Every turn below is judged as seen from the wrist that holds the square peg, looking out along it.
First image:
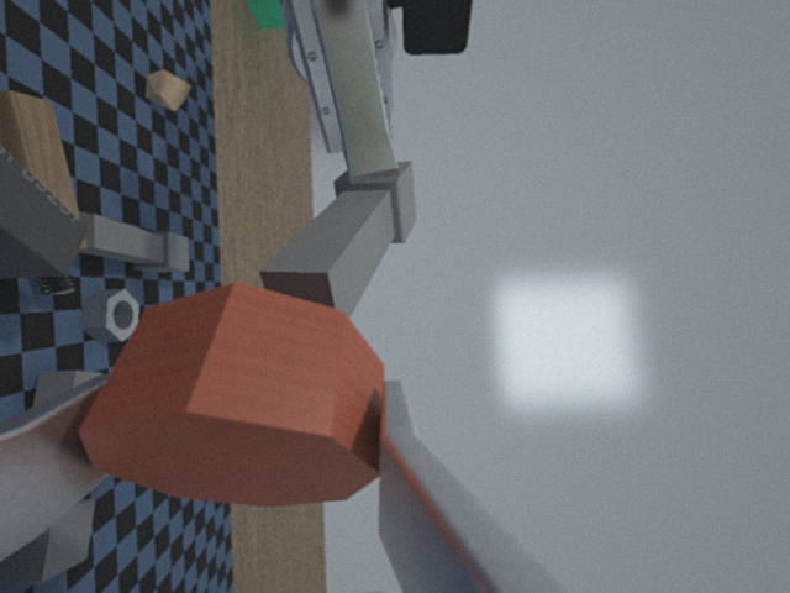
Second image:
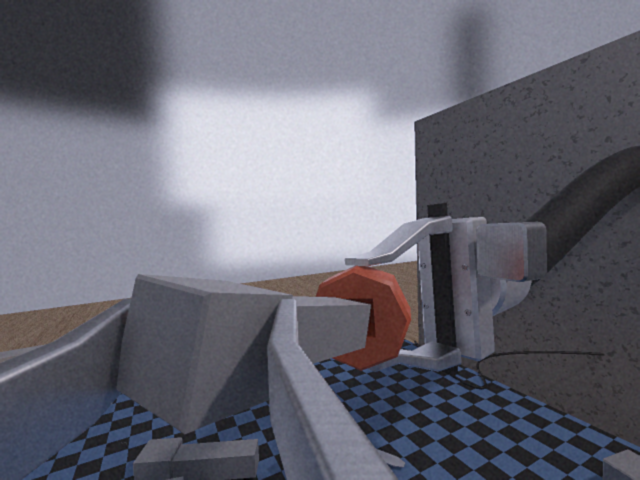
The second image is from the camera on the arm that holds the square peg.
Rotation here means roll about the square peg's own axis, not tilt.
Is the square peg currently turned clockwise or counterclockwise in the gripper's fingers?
clockwise
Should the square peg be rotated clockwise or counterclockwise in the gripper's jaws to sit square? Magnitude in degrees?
10.3° counterclockwise
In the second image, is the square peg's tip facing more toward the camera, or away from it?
away
